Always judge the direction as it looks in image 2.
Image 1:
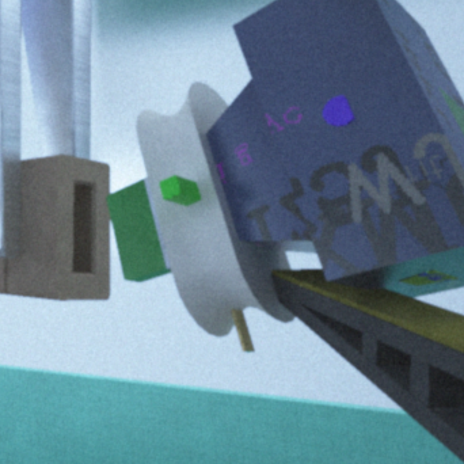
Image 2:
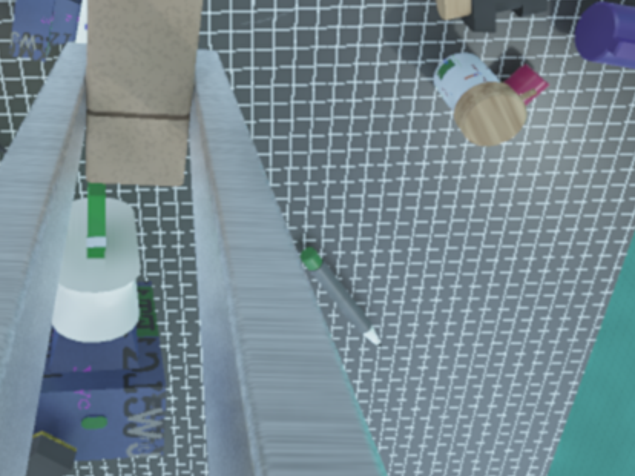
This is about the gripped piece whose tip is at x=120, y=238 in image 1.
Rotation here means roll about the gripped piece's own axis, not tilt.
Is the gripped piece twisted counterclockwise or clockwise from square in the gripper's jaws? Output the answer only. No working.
Counterclockwise
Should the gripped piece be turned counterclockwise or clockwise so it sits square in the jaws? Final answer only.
Clockwise
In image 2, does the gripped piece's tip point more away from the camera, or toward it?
Toward
